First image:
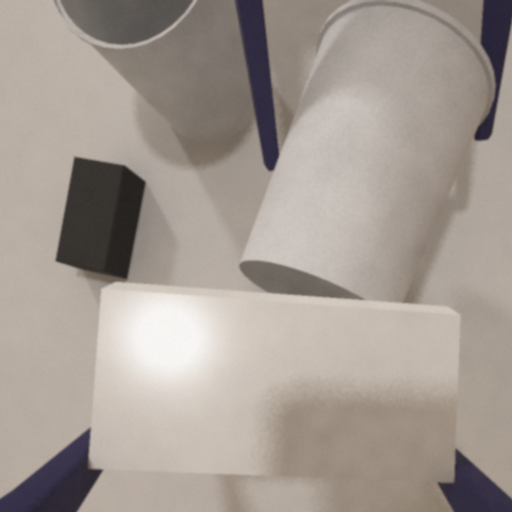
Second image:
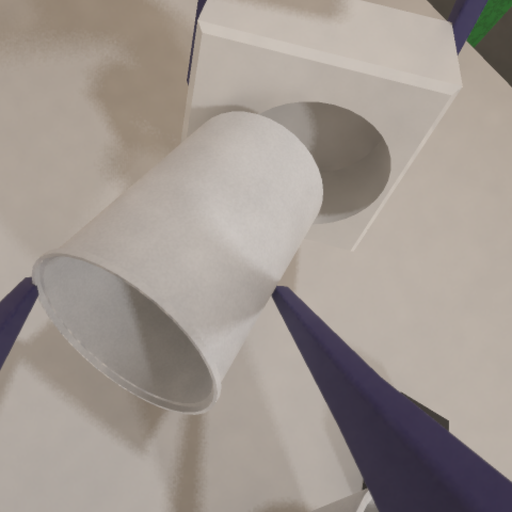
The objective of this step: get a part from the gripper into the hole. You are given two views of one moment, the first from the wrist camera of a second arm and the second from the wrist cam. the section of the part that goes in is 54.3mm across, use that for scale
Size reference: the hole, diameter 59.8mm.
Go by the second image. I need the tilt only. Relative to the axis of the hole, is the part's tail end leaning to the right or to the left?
left

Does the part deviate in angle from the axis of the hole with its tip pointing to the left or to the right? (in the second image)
right

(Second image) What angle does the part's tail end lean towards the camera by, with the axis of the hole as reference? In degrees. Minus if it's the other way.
+3.7

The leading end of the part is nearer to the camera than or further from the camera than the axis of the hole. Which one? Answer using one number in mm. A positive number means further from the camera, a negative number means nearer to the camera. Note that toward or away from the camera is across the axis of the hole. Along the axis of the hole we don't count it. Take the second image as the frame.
0

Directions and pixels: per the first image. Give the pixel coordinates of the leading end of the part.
(315, 298)

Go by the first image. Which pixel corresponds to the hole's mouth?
(257, 322)

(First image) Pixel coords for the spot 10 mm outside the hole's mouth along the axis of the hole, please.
(258, 291)

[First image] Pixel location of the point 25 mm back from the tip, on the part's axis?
(342, 230)

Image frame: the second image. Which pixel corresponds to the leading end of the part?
(252, 179)

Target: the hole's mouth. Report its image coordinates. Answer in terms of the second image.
(306, 170)

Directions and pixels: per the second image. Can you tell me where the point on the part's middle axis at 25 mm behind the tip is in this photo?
(219, 219)

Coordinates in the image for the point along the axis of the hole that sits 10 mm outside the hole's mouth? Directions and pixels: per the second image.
(303, 188)

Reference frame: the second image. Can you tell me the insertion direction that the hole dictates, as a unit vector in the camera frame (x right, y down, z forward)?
[0.23, -0.77, 0.60]

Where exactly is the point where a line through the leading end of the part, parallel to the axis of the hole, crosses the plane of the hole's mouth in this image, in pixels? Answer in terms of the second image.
(256, 162)

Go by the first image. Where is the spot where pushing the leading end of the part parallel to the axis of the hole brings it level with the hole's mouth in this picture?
(313, 327)
